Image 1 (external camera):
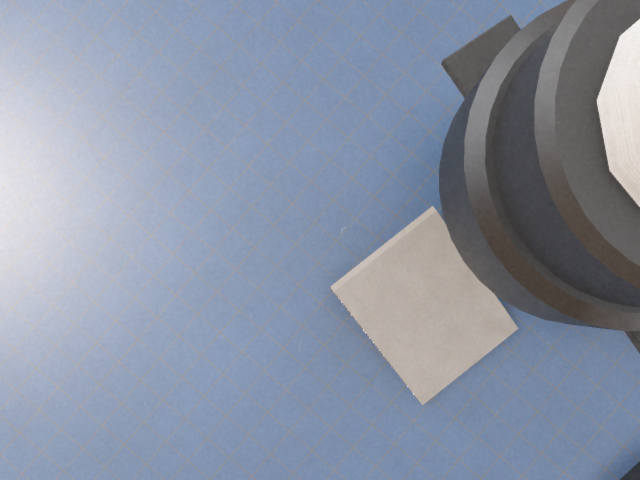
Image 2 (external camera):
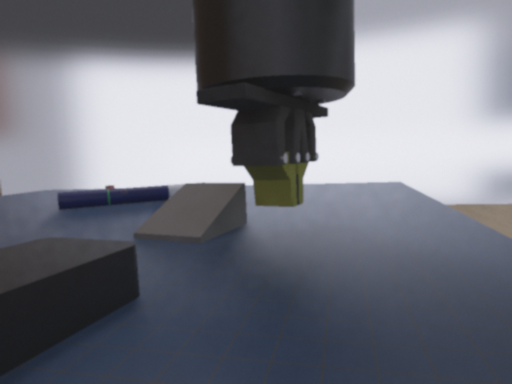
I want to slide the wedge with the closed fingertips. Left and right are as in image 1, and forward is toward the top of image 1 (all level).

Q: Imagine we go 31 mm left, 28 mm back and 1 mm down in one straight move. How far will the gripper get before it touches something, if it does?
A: About 19 mm
